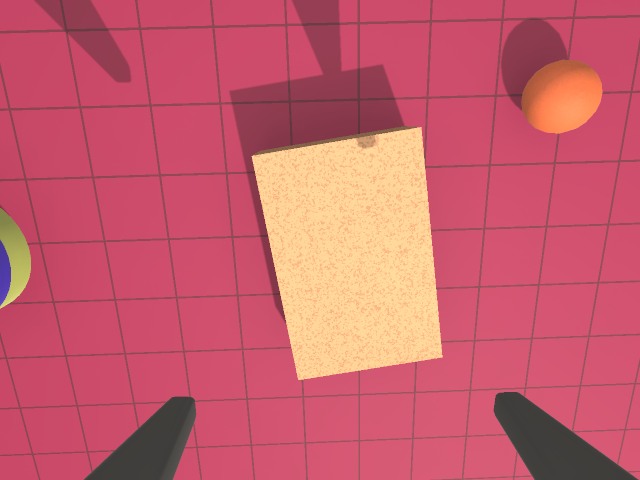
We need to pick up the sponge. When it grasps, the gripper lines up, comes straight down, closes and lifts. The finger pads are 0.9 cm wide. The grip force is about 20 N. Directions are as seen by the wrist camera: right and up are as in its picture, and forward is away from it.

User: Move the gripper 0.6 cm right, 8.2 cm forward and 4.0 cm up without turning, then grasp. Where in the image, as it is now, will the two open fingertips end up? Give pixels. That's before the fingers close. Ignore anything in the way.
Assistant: [261, 254] and [435, 253]

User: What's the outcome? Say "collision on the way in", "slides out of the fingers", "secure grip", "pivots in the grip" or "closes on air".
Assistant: secure grip
